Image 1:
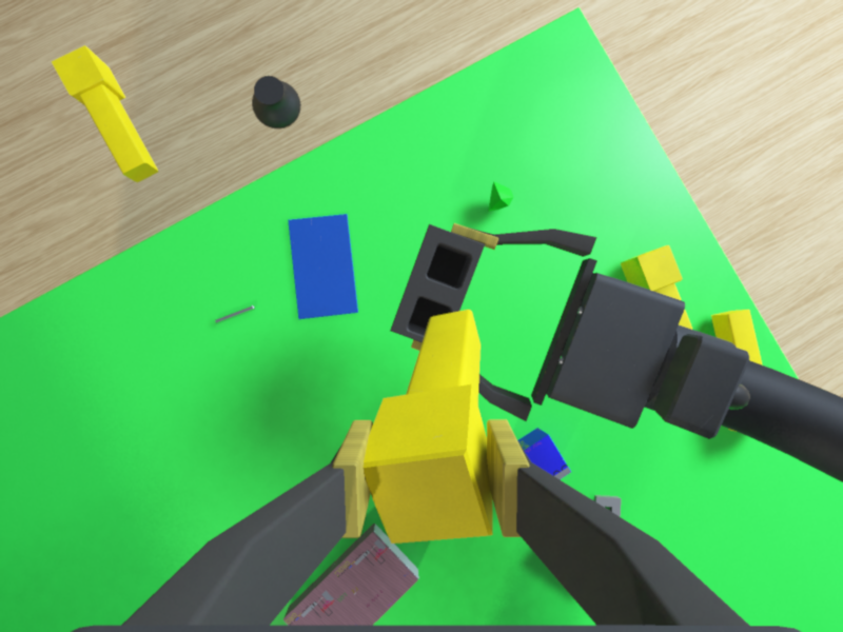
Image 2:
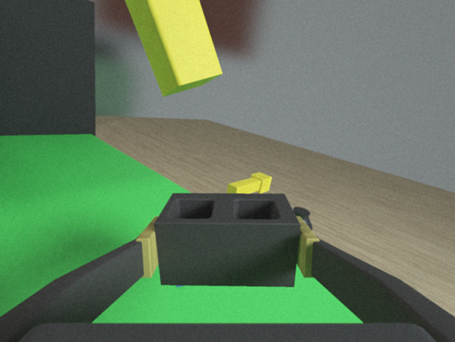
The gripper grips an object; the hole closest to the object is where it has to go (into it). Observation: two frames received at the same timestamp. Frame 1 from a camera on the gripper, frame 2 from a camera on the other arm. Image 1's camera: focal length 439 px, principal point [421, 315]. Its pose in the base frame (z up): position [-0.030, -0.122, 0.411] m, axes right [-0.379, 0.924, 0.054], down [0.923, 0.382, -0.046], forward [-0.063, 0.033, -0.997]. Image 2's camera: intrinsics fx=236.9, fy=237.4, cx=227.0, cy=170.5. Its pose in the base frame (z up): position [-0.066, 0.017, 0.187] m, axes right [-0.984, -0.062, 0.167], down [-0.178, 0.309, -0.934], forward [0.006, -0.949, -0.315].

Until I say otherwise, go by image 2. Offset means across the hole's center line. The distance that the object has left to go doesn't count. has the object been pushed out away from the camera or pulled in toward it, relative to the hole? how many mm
pulled in toward the camera, 12.5 mm

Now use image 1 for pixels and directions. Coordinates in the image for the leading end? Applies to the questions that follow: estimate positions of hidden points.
[454, 332]

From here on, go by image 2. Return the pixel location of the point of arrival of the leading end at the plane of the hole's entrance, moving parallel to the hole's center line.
[197, 217]

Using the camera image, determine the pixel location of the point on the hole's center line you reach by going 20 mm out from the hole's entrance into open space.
[190, 175]

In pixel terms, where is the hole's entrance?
[192, 207]

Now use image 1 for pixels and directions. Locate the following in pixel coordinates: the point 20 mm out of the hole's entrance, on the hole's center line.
[429, 322]

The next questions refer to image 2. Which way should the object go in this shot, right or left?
It should go left.

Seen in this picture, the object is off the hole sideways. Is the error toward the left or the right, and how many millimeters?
Toward the right, 3.0 mm

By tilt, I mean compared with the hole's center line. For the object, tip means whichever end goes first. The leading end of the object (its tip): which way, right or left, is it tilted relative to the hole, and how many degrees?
Right, 18°

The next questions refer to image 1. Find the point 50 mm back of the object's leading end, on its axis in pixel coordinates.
[445, 385]

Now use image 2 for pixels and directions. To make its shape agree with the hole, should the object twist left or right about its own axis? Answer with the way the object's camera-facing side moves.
Left

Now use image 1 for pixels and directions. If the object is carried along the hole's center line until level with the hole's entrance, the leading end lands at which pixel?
[448, 317]

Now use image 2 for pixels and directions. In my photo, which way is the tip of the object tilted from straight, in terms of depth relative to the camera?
Toward the camera

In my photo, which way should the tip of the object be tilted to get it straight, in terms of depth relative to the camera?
Away from the camera

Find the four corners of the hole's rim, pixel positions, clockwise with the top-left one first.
[176, 198], [214, 199], [210, 218], [165, 217]

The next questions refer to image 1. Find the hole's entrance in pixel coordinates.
[429, 318]

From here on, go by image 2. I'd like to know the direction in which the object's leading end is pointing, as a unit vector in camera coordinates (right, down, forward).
[0.32, 0.91, 0.26]

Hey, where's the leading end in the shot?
[191, 85]

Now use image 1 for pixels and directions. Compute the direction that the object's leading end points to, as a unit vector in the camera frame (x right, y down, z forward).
[0.14, -0.39, 0.91]

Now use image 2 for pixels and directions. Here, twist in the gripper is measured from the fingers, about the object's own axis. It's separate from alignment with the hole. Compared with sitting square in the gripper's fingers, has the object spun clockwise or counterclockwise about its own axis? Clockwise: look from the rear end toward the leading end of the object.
Counterclockwise

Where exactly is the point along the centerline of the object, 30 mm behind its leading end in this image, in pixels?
[165, 13]
